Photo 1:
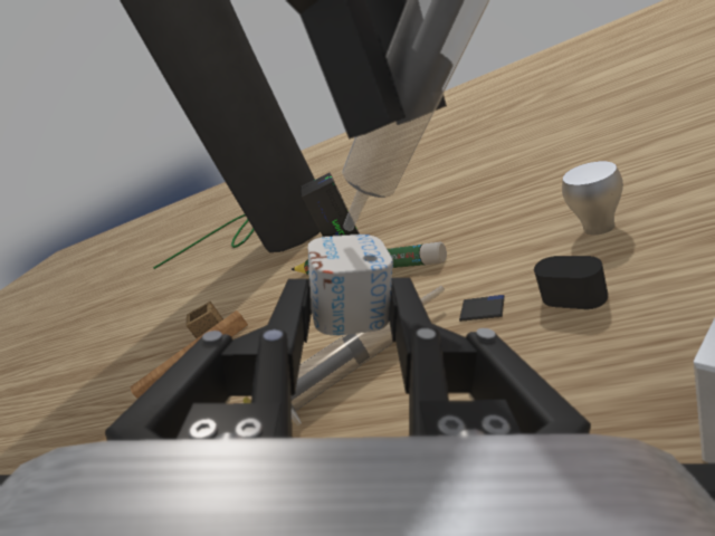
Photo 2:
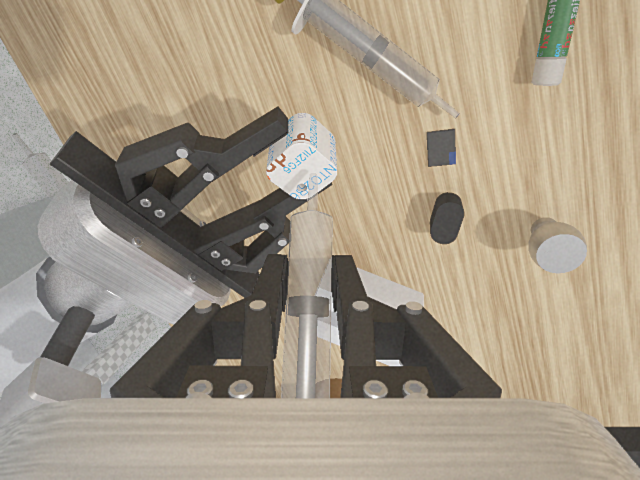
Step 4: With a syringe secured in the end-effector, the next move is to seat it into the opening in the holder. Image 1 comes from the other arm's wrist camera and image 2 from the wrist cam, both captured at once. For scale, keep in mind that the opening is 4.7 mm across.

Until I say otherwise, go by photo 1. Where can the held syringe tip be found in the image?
(348, 227)

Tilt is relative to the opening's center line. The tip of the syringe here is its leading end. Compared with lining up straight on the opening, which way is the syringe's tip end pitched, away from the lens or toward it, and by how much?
Away from the lens, 15°

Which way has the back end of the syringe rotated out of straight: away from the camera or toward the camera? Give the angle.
Toward the camera, 15°

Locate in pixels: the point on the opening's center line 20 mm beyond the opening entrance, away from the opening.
(372, 196)

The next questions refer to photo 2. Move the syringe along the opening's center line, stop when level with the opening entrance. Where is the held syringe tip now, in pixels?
(313, 166)

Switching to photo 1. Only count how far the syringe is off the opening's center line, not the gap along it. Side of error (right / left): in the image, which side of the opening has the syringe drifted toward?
Left

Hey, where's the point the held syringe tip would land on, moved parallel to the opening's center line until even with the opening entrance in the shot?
(348, 243)

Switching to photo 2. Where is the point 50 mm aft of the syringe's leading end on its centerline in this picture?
(309, 296)

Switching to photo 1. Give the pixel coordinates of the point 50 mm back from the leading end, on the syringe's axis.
(412, 80)

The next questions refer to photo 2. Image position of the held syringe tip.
(313, 174)

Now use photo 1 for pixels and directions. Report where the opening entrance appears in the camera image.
(370, 258)

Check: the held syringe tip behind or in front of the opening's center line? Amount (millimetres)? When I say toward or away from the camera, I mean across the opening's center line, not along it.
behind, 10.8 mm

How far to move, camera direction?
10.8 mm toward the camera.

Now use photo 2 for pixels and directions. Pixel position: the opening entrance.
(301, 187)

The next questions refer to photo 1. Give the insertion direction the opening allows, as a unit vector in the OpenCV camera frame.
[-0.02, 0.88, 0.48]
